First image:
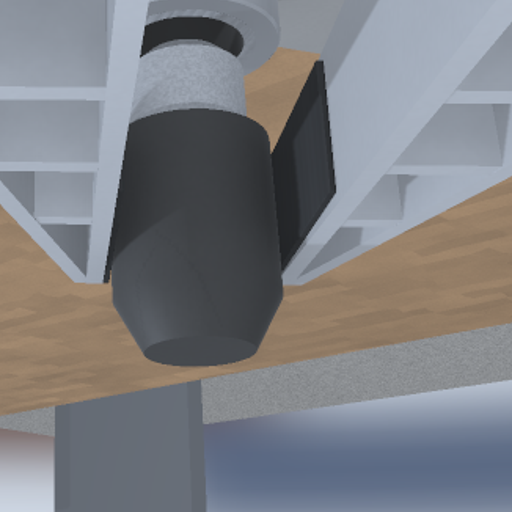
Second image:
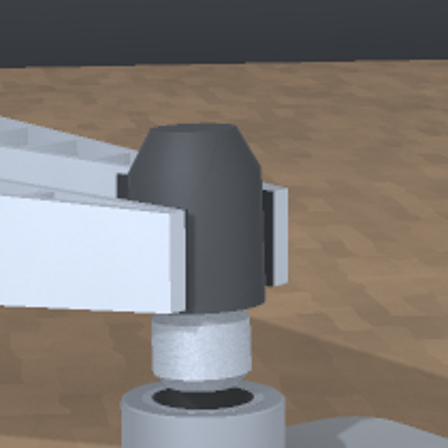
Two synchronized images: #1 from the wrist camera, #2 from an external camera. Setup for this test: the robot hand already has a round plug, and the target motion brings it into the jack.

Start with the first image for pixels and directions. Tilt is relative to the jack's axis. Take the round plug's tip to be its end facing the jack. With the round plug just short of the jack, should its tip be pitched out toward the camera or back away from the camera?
Out toward the camera
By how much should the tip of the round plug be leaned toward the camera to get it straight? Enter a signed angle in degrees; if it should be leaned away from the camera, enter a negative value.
2°
